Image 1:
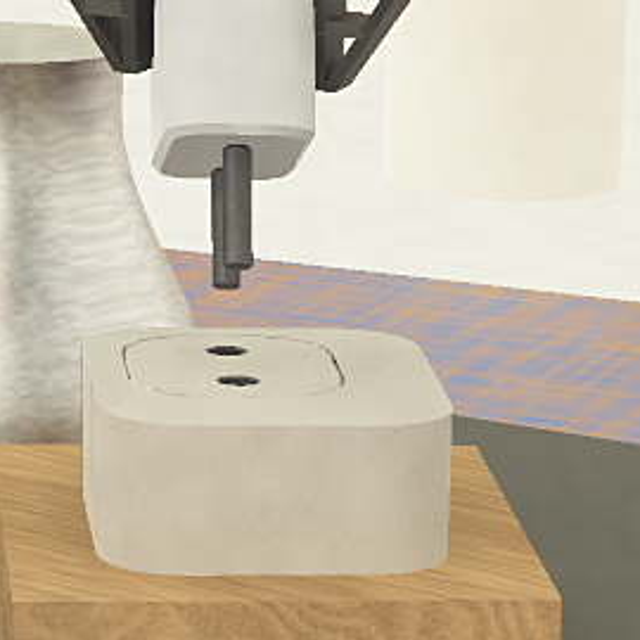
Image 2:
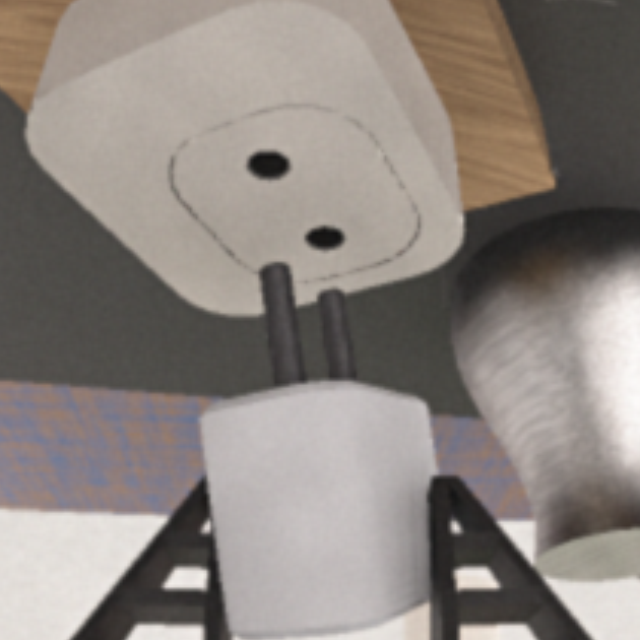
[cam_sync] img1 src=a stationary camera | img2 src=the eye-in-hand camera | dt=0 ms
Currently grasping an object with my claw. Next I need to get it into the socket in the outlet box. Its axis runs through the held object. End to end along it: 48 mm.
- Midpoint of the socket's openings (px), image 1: [232, 365]
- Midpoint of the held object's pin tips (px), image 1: [232, 278]
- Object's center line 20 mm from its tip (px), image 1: [231, 145]
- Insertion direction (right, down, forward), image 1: [-0.05, 0.95, 0.30]
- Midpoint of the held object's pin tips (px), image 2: [304, 279]
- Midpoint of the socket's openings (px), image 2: [298, 203]
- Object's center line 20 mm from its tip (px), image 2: [323, 415]
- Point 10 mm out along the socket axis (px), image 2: [296, 256]
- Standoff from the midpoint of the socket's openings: 12.7 mm
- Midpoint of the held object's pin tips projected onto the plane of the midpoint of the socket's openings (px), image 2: [305, 212]
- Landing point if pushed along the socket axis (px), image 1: [230, 361]
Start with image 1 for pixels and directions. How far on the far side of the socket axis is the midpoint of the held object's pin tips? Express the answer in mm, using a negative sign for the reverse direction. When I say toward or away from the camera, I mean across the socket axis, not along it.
2.3
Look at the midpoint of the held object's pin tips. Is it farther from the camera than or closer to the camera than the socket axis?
Farther
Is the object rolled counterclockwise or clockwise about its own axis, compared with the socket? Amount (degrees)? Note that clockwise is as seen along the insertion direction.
0°
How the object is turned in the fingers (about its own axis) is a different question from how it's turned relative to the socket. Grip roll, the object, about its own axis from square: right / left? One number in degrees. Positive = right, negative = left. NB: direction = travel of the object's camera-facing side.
24
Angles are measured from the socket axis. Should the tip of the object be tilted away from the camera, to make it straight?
Yes
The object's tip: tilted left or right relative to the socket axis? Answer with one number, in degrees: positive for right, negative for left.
1
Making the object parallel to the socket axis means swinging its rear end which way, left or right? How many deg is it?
1° right
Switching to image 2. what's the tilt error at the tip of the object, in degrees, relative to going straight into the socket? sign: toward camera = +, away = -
+19°
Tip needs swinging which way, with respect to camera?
Away from the camera.
